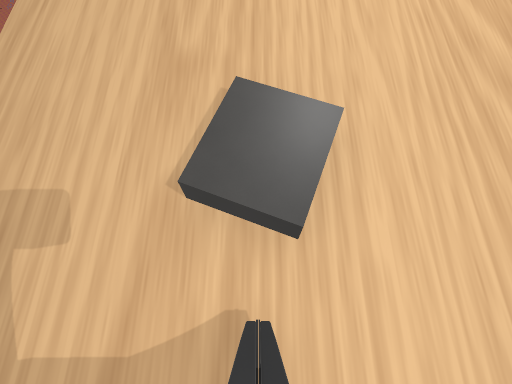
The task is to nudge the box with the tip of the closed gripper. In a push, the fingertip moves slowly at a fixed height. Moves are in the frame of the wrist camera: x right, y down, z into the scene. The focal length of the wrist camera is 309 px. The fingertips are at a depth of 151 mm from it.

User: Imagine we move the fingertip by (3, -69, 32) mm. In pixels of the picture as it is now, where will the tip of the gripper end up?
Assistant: (262, 192)

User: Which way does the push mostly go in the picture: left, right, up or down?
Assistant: up

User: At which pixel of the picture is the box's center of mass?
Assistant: (265, 152)

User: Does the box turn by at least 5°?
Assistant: No

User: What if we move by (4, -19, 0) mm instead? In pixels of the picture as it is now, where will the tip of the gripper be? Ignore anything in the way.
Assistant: (265, 295)

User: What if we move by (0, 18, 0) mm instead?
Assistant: (258, 371)

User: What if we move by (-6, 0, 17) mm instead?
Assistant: (246, 319)
